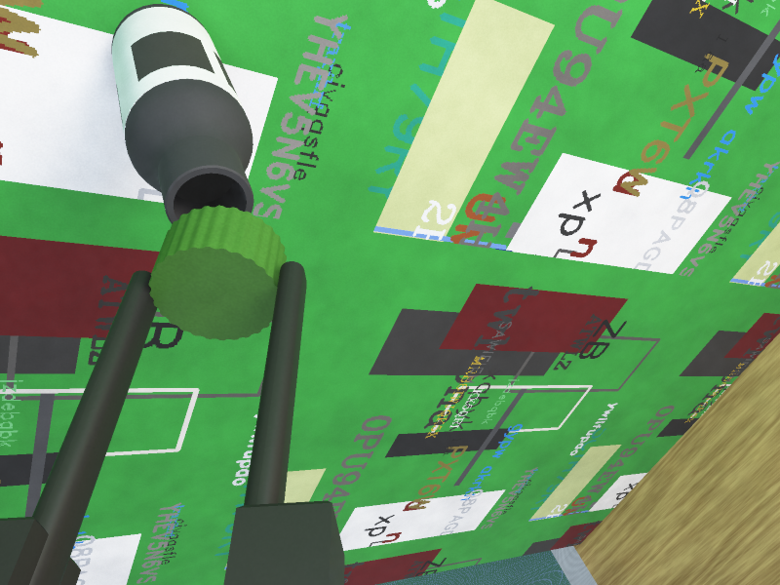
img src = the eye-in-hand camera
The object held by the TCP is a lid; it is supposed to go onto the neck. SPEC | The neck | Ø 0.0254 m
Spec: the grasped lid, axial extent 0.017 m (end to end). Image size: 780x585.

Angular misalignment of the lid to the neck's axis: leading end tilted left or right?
Right
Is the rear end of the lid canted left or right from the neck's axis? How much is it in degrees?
Left, 20 deg
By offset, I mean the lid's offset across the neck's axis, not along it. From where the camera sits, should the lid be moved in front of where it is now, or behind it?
in front
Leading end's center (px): (226, 254)
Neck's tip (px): (210, 204)
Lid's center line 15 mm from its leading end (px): (216, 291)
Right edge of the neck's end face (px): (251, 194)
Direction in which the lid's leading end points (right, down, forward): [-0.03, -0.68, 0.73]
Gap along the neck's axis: 20 mm
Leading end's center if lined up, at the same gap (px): (223, 244)
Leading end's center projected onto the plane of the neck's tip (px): (214, 214)
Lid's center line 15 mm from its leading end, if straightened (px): (237, 289)
